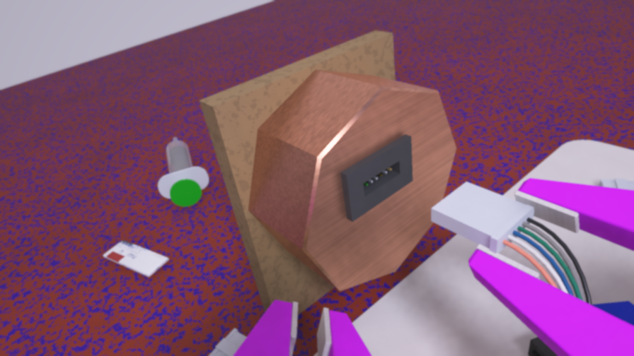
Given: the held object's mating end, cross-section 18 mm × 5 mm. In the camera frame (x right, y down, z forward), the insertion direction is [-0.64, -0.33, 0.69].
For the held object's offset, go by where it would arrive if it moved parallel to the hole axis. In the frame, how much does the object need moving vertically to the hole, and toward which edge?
2 mm, toward the bottom edge
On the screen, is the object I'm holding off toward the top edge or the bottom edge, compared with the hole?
top
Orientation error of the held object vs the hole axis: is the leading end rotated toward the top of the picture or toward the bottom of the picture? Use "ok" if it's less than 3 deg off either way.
ok
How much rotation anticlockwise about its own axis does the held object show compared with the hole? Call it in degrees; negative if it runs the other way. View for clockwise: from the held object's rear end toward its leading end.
0.0
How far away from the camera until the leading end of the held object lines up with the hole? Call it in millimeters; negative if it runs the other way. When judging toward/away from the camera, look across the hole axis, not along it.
0
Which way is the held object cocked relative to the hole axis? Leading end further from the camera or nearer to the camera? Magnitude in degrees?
nearer, 0.2 deg
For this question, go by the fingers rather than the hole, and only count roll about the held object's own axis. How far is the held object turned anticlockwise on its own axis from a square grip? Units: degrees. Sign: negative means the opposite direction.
-24.4
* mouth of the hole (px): [382, 178]
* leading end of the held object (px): [448, 200]
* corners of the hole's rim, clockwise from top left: [363, 183], [399, 160], [400, 173], [364, 196]
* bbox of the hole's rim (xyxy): [363, 160, 400, 196]
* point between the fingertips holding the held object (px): [498, 225]
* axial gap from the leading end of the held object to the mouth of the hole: 27 mm
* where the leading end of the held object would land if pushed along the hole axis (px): [385, 173]
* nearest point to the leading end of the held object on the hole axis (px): [445, 206]
